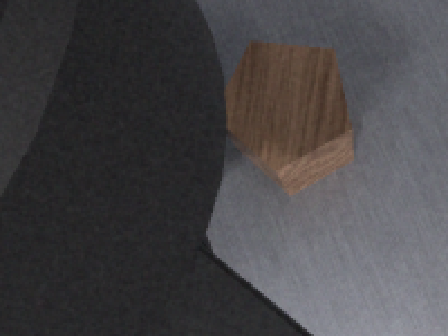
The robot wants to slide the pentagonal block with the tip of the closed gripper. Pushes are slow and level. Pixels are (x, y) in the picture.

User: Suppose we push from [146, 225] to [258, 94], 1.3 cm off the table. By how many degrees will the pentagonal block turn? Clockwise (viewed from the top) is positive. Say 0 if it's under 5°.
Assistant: 35
